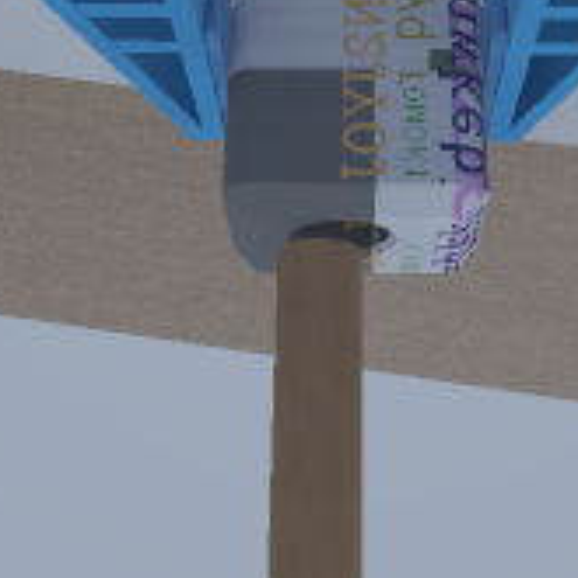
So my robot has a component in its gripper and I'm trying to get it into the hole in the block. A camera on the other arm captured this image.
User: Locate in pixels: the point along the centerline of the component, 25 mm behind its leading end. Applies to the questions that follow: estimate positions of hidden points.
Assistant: (316, 514)
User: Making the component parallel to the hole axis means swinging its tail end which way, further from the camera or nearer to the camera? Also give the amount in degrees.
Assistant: 0 degrees
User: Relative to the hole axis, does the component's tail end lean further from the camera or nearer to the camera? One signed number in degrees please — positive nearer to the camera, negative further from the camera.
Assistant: 0
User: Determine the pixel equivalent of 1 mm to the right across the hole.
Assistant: 9.8
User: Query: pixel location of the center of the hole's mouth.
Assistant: (342, 240)
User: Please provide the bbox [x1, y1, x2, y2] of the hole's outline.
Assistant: [295, 223, 389, 256]
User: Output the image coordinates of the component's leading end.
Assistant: (319, 252)
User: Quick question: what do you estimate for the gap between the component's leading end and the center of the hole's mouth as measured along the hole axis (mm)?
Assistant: 1.9 mm
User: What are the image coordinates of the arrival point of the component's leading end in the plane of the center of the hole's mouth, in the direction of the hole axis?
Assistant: (320, 235)
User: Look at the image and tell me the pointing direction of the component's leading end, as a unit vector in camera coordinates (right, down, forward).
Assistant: [0.00, -0.89, 0.47]
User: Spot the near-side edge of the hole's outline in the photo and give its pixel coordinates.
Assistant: (343, 223)
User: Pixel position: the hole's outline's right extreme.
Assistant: (389, 240)
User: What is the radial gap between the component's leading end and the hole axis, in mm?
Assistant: 2.7 mm
